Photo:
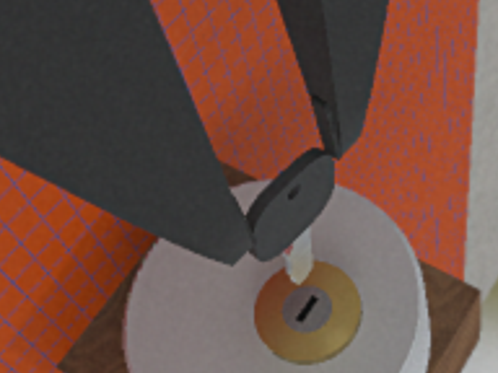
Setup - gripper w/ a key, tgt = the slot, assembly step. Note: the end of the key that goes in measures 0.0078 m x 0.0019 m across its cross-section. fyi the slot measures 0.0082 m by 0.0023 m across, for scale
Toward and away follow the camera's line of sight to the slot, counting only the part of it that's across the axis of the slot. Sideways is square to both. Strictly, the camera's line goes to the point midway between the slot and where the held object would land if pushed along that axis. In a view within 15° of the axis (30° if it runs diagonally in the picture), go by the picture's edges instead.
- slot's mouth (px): [307, 309]
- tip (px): [300, 279]
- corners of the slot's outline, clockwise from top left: [311, 295], [318, 298], [302, 323], [295, 319]
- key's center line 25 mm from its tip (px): [294, 234]
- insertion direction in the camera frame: [0.03, 0.42, 0.91]
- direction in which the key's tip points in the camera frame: [-0.11, 0.42, 0.90]
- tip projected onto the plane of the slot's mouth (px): [313, 307]

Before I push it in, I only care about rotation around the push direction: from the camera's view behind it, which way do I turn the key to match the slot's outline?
Counterclockwise

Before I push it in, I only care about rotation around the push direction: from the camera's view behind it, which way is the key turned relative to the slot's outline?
Clockwise
